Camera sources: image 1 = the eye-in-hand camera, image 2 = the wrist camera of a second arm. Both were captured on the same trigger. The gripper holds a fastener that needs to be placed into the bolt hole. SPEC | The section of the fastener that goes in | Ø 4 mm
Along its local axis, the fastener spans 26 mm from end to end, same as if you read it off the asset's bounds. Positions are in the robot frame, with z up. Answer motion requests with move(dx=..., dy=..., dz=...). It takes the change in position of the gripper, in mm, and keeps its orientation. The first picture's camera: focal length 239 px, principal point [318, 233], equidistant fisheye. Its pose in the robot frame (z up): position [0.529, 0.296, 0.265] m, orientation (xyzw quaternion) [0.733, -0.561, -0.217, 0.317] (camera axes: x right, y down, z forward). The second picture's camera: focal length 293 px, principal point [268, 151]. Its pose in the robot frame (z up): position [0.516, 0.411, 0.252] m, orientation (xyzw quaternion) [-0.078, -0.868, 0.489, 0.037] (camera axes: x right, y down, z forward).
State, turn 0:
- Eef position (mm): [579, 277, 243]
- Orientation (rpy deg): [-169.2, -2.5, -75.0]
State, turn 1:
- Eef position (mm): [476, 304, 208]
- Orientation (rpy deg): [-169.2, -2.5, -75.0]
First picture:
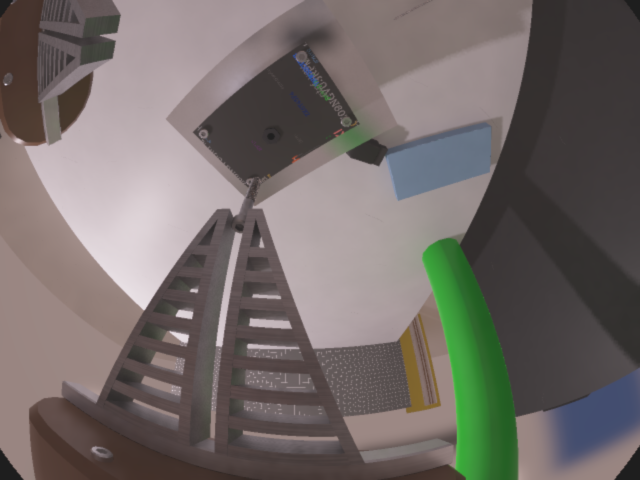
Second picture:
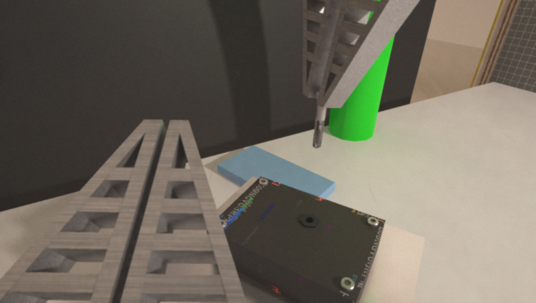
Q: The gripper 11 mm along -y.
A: move(dx=0, dy=-11, dz=0)
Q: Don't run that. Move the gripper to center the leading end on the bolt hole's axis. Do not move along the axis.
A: move(dx=1, dy=0, dz=0)
